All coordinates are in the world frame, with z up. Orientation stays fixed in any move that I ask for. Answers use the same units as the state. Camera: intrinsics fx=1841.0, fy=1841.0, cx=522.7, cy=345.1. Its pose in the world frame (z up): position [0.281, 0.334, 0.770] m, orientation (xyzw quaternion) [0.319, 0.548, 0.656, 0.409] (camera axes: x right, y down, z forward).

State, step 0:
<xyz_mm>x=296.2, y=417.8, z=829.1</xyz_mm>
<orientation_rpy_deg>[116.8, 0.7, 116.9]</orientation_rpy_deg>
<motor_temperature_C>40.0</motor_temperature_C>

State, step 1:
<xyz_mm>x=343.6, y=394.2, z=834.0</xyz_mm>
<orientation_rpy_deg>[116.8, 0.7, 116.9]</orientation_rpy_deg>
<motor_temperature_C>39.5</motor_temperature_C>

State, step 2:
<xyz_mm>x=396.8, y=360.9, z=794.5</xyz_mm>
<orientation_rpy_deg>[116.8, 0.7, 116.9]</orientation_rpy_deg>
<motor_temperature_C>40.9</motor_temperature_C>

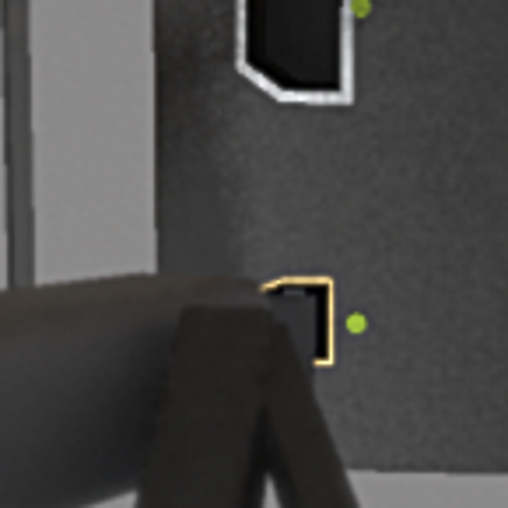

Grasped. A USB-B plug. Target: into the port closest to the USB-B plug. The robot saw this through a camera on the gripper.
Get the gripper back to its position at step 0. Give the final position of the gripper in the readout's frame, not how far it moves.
x=296.2, y=417.8, z=829.1
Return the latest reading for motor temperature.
40.9 C
